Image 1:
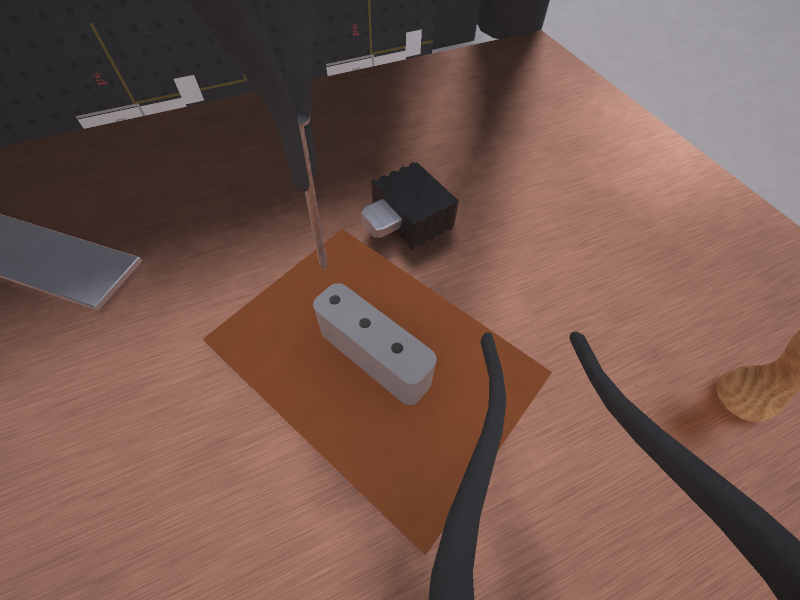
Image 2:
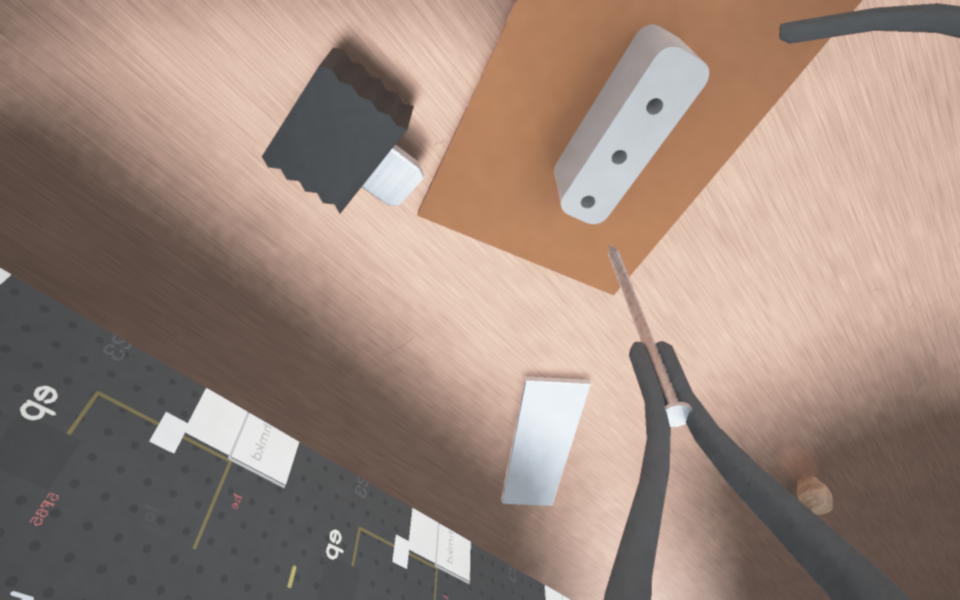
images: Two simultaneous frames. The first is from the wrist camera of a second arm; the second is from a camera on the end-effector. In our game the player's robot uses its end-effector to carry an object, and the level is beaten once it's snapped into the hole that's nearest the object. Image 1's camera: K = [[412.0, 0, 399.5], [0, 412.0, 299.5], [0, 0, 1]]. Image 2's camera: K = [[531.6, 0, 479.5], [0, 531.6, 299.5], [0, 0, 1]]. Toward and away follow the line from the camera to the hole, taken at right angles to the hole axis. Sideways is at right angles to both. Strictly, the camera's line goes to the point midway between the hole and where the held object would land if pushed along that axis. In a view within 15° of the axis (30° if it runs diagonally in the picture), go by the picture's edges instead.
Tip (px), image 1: [324, 269]
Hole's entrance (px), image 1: [334, 299]
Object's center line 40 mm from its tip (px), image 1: [312, 203]
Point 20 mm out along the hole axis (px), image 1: [329, 275]
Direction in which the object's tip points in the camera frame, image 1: [-0.05, 0.52, 0.85]
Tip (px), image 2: [610, 245]
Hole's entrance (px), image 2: [588, 202]
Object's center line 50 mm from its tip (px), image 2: [649, 345]
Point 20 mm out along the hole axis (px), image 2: [596, 230]
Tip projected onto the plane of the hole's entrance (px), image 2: [596, 202]
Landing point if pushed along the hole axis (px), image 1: [332, 305]

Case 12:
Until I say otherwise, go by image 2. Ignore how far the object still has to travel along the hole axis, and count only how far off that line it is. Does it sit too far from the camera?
Yes.

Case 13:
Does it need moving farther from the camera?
No.

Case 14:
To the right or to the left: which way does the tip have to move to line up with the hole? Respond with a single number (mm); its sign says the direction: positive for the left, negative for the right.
+3.1

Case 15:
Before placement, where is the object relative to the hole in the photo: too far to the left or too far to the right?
It's too far to the right.

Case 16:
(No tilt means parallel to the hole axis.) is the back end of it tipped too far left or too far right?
right

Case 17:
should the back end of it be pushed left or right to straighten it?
left

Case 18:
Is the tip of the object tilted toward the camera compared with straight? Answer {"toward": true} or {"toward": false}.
{"toward": false}

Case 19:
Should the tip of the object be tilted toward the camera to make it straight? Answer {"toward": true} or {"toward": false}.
{"toward": true}
